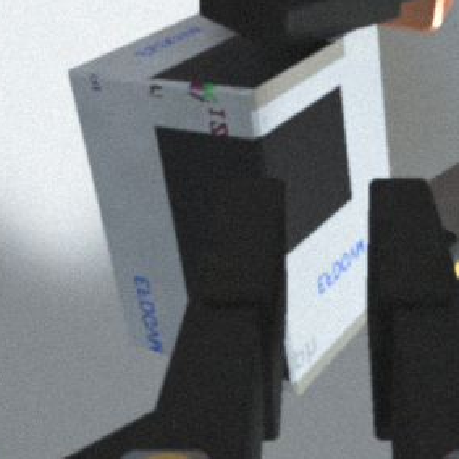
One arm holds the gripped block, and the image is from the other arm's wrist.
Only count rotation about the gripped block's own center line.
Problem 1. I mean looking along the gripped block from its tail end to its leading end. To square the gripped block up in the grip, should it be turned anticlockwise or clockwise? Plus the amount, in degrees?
11° anticlockwise
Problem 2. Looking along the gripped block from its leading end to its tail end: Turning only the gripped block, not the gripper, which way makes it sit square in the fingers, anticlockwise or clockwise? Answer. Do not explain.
clockwise
